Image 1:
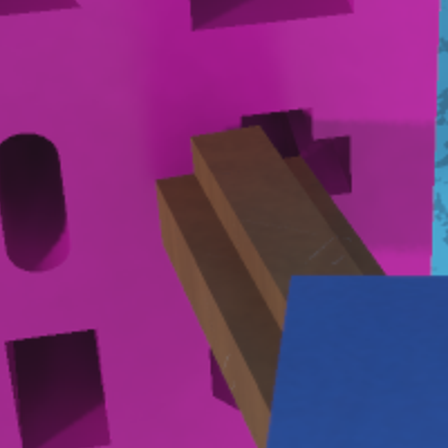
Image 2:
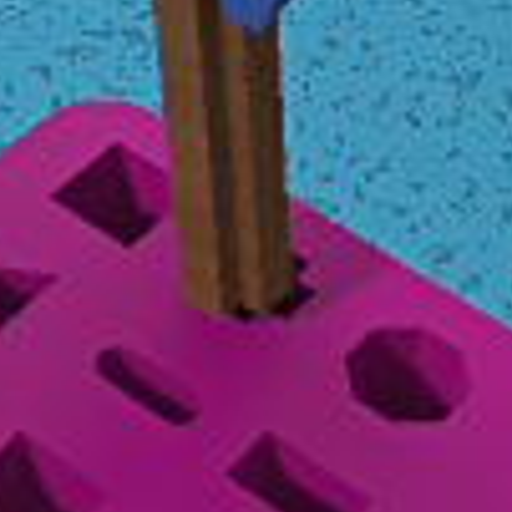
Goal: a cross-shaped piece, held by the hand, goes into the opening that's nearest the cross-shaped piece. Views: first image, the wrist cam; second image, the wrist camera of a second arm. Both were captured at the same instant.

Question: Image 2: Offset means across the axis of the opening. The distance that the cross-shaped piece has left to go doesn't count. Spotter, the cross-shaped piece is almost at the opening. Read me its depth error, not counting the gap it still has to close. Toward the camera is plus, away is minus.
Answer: +3.9 mm
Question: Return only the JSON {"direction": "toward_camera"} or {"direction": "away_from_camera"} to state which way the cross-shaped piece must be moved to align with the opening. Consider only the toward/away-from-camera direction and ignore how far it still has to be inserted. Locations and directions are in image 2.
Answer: {"direction": "away_from_camera"}
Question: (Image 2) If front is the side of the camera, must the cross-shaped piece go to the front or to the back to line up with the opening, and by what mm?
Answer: To the back, 3.9 mm.
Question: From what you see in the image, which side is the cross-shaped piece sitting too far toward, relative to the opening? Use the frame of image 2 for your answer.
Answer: The left
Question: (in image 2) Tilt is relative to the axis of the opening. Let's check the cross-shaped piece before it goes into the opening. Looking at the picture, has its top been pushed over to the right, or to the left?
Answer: Left
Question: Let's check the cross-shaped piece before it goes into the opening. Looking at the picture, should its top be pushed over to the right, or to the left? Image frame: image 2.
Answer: Right
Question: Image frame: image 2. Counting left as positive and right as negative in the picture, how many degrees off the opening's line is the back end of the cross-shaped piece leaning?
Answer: 8°
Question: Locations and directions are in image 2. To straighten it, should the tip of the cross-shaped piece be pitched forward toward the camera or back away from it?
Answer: The tip should be pitched back away from the camera.
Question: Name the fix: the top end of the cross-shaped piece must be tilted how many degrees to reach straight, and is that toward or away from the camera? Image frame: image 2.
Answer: 11 degrees toward the camera
